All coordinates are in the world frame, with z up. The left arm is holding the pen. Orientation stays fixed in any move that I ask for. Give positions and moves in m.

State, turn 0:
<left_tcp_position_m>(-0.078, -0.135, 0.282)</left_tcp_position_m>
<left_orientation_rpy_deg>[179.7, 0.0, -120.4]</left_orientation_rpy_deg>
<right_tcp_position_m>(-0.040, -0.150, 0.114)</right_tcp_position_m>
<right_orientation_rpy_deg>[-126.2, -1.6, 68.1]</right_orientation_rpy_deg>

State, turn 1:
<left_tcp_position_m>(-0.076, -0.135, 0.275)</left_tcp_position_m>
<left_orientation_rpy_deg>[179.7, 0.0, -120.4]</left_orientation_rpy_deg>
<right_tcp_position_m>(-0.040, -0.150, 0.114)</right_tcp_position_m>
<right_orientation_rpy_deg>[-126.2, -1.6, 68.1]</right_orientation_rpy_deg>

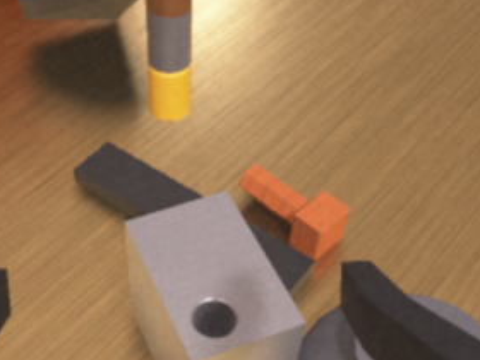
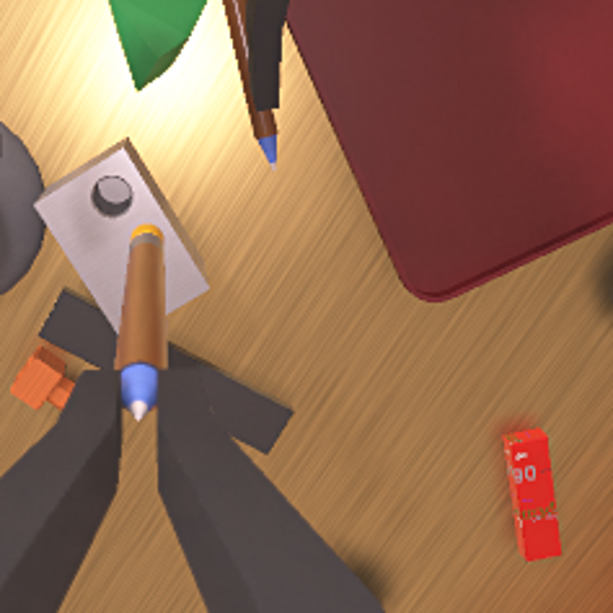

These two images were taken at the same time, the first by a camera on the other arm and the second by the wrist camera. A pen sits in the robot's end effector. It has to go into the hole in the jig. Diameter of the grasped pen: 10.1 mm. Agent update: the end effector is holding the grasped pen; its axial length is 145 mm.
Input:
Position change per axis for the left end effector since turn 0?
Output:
(0.002, 0.000, -0.007)

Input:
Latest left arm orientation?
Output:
[179.7, 0.0, -120.4]

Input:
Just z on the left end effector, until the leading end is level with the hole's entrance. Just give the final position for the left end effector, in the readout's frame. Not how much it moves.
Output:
(-0.076, -0.135, 0.191)
